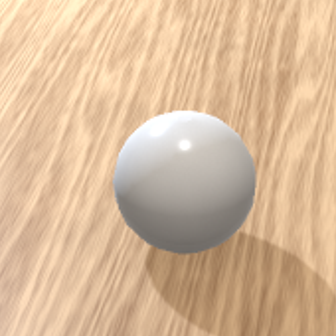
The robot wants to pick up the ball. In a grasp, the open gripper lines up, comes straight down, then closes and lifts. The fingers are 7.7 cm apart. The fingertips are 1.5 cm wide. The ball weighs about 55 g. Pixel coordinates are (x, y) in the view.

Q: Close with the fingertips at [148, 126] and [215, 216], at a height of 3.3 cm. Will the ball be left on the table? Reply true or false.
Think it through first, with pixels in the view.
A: Way in: clear.
The fingers overlap it by 2.3 cm from their tips.
Width at the pads: 5.4 cm
Once gripped, the pads press on it about 10° from head-on.
Weight: about 55 g
Center of mass: [185, 182], 0.2 cm horizontally from the middle of where it's gripped
The pads can hold that.
Answer: false
